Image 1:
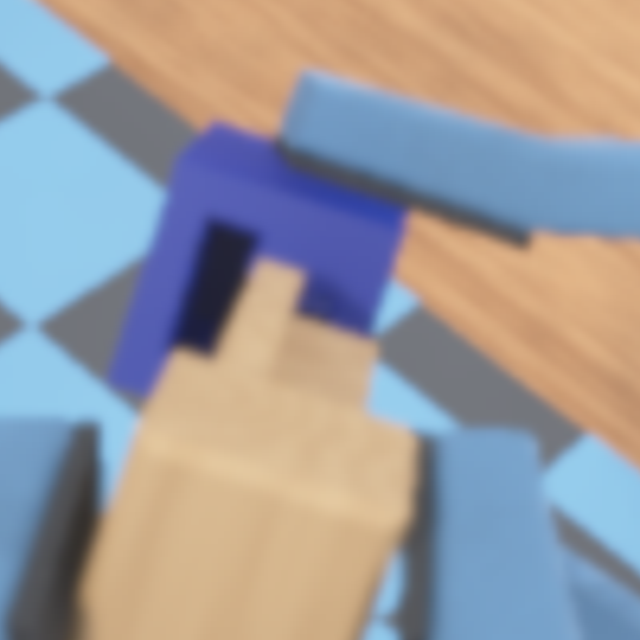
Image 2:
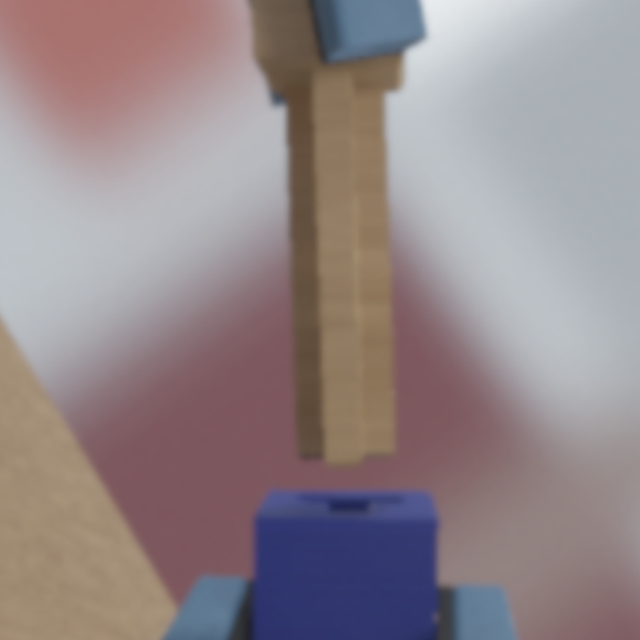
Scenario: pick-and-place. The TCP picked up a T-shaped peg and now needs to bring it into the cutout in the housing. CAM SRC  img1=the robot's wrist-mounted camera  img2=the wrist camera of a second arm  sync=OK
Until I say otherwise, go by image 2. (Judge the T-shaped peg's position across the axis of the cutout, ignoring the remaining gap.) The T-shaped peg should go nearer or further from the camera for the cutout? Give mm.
Further, 5.5 mm.
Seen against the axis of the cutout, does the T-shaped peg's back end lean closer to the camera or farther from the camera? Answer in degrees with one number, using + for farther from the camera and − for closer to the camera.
0
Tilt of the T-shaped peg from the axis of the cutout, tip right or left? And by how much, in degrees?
2° right
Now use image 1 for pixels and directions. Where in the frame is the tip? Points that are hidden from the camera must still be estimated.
(305, 342)
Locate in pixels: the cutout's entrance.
(255, 308)
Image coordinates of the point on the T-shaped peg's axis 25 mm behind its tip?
(283, 416)
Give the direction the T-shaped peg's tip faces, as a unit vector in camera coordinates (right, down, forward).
[-0.02, -0.17, 0.98]
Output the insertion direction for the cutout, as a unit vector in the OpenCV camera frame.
[-0.03, -0.13, 0.99]
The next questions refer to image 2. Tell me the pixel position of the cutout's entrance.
(349, 503)
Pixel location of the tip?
(345, 461)
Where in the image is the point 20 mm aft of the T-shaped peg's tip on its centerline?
(340, 304)
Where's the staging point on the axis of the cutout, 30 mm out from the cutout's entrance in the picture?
(351, 275)
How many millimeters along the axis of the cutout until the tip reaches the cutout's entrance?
6.2 mm
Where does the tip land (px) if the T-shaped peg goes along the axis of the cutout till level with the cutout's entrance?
(345, 510)
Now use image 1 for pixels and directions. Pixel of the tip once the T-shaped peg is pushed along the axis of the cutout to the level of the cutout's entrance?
(309, 329)
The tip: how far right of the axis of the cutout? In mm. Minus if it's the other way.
+5.1
